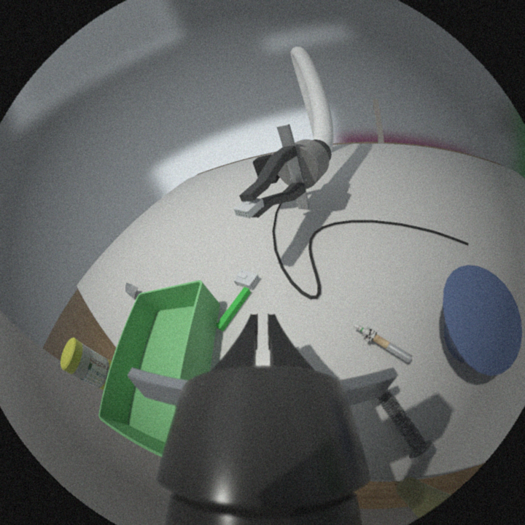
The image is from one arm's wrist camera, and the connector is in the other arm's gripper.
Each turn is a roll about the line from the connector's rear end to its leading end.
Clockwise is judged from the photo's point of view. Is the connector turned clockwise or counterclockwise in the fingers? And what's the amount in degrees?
Clockwise, 9°
